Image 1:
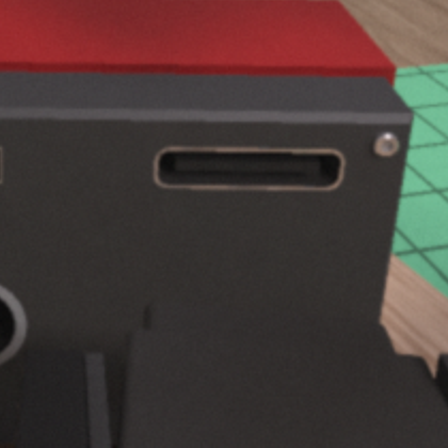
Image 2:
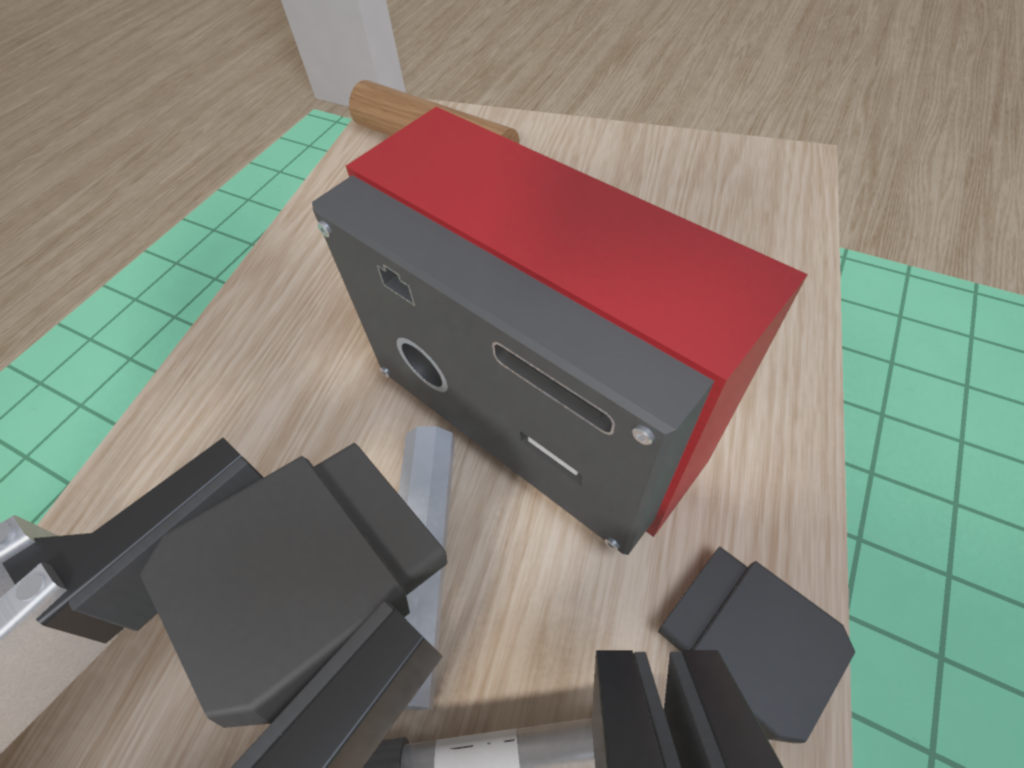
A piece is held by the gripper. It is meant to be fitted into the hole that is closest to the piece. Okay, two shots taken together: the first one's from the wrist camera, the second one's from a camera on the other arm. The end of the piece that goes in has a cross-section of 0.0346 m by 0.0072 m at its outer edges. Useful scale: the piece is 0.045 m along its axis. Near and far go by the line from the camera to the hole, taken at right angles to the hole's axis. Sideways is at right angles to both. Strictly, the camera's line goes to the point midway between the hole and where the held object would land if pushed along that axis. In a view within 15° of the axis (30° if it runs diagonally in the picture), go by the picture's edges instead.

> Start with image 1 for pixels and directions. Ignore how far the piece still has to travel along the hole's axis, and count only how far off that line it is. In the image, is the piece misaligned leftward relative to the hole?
Yes

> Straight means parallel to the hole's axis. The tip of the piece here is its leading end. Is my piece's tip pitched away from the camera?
Yes.

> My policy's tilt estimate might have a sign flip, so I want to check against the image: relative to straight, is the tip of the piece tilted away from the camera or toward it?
The tip is tilted away from the camera.

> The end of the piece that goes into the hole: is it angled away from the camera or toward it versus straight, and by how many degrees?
Away from the camera, 12°

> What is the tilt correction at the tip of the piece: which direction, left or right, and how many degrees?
Left, 4°

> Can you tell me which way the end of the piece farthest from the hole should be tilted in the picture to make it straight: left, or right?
Right
